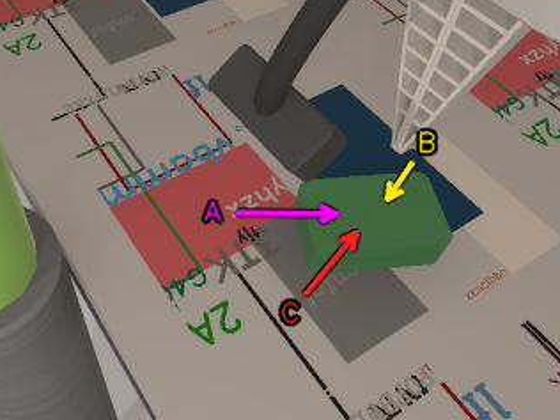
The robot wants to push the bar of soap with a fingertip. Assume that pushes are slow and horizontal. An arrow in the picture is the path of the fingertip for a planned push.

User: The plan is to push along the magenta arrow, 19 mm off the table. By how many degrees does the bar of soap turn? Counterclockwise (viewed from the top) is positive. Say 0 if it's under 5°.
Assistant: 0
